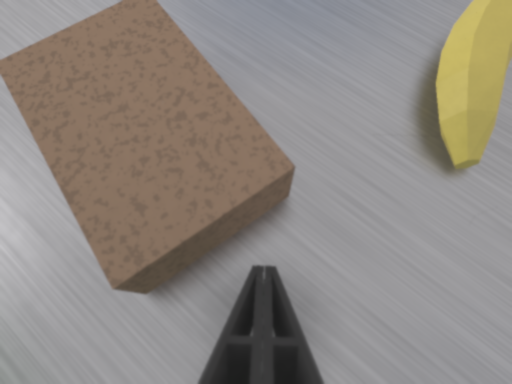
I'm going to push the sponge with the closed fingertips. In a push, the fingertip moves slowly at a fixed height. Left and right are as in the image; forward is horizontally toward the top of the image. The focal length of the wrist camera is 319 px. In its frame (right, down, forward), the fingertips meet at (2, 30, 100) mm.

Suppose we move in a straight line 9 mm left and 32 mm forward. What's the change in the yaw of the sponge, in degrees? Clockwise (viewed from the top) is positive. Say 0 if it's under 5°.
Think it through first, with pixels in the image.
The push goes from (263, 286) to (236, 190).
In the image, it goes mostly up.
The center of mass is at (146, 131).
The push's line passes right of the center of mass.
Pushing up, right of the center of mass, turns it counterclockwise.
Answer: -8

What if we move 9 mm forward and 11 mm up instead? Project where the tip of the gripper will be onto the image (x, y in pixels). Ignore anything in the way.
(263, 251)

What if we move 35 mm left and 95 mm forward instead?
(178, 51)
